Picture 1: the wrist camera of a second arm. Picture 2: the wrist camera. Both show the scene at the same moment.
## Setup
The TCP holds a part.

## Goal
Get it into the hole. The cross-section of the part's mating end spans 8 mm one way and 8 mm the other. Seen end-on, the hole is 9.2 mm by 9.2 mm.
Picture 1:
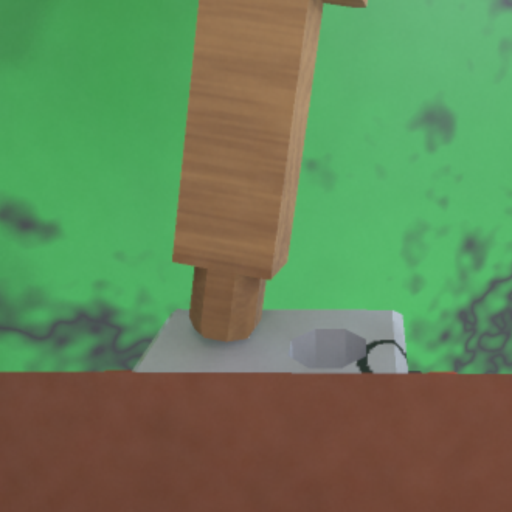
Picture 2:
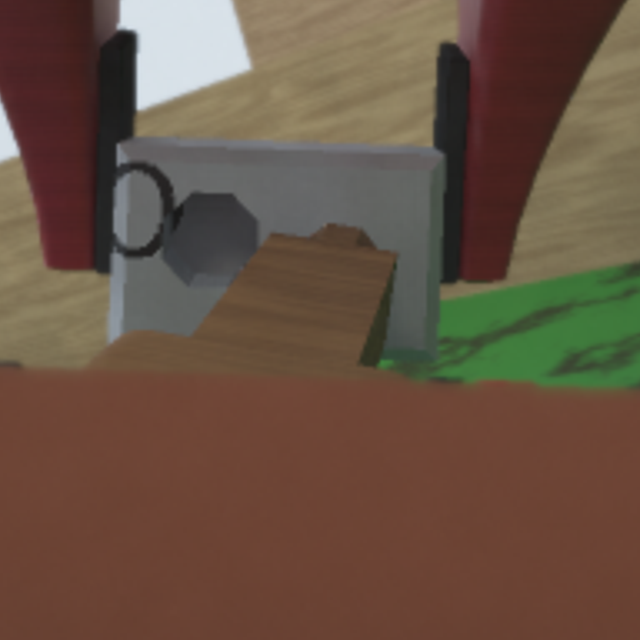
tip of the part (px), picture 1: (224, 329)
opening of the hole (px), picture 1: (327, 347)
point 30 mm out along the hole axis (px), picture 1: (322, 95)
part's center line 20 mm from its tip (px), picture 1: (243, 168)
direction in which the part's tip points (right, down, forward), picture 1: [-0.16, 0.97, 0.19]
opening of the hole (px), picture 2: (210, 240)
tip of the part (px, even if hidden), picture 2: (341, 262)
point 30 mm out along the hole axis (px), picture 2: (181, 293)
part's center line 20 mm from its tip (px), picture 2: (308, 326)
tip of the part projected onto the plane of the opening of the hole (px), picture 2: (341, 259)
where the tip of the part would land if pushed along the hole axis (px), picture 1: (225, 340)

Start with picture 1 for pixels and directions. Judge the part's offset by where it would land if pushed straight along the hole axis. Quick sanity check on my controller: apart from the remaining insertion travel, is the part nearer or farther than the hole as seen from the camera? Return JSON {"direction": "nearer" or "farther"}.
{"direction": "farther"}

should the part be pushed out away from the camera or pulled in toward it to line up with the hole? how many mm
pulled in toward the camera, 4 mm

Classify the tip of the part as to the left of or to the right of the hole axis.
left

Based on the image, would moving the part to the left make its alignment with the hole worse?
Yes

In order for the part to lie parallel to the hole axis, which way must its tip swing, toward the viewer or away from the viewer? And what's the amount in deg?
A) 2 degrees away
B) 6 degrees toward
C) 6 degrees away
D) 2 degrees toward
C

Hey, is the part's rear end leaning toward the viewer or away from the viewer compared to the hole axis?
away

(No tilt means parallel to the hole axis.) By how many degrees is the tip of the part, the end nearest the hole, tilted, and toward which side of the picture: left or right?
10° to the left
